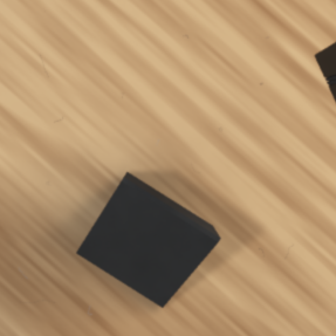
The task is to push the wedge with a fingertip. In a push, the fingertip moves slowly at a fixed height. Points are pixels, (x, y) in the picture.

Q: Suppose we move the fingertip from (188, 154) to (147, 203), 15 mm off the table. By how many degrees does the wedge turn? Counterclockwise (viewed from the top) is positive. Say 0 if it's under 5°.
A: 11
